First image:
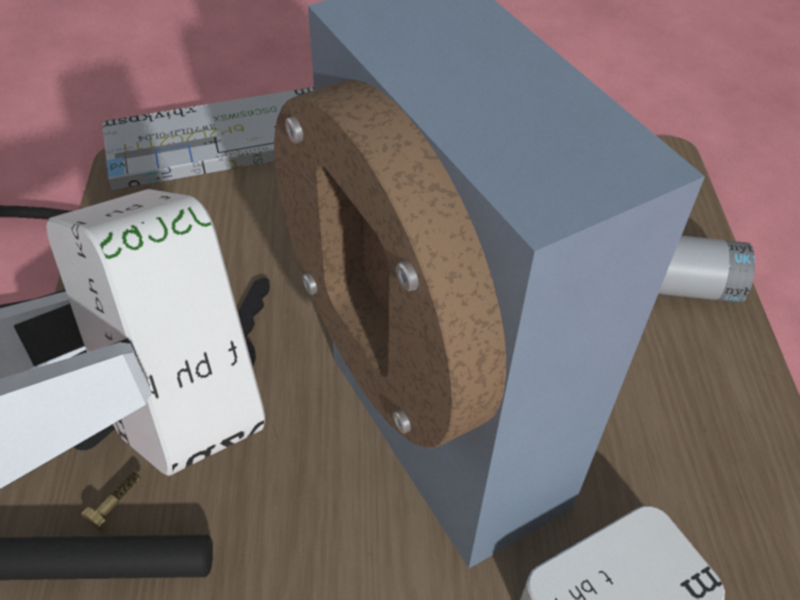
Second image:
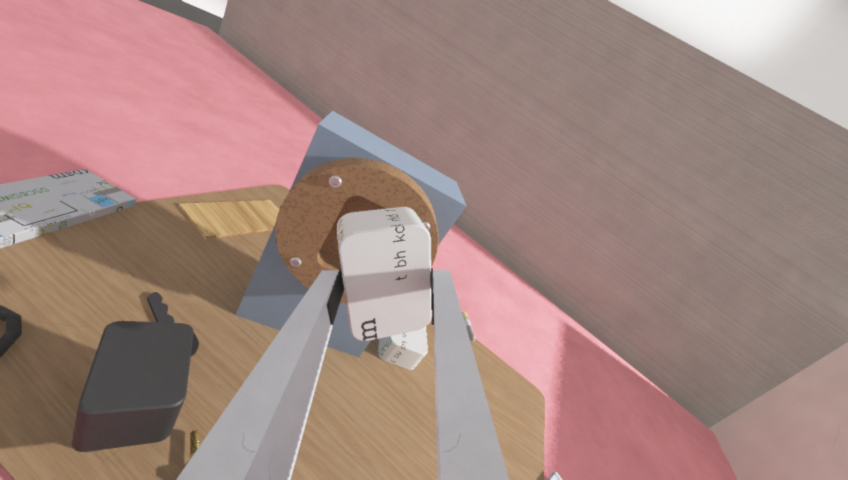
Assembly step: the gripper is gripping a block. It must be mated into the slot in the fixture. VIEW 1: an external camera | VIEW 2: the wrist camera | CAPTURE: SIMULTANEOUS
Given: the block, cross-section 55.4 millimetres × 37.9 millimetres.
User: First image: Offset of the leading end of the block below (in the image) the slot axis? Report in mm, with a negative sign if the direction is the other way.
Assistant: -6.6
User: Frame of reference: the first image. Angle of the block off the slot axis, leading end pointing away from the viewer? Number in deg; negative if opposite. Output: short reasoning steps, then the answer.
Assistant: If it were straight, the block would be seen about 83° from end-on
It's seen about 71° from end-on
Its tail end leans 83 - 71 = 12° toward the viewer, so its leading end points away from the viewer
=> 12
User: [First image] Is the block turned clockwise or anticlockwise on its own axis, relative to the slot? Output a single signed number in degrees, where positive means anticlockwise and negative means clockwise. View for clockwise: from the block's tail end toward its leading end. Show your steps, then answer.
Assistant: Across its leading end, its midline runs from [171, 194] to [233, 412]
Matched to the slot, that would run from [203, 217] to [204, 383]
So it's rolled about 32° anticlockwise
=> 32
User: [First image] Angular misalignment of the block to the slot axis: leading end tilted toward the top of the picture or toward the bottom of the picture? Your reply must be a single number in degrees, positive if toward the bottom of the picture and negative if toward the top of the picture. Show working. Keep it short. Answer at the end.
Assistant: Leading end at [204, 308]
10 mm back along its center line: [163, 324]
If it were straight, that would be at [162, 325]
The difference has a component of 0.3 px toward the top of the picture
At about 4.48 px/mm, that's 0.3 / 4.48 = 0.1 mm
Its tail end leans asin(0.1 / 10) = 1° that way, so its leading end points toward the bottom of the picture
=> 1
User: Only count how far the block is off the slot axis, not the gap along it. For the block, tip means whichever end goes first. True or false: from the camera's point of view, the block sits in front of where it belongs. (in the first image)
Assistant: True
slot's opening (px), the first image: [353, 276]
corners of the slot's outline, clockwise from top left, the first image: [314, 153], [389, 250], [388, 387], [325, 295]
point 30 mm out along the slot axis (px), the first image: [249, 319]
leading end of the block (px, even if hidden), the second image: [381, 261]
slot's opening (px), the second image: [360, 242]
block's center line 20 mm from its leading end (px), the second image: [388, 282]
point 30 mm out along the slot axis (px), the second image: [354, 270]
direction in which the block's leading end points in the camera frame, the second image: [-0.26, -0.41, 0.87]
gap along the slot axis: 41.8 mm
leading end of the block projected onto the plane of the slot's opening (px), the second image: [384, 223]
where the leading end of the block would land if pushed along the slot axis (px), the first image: [364, 243]
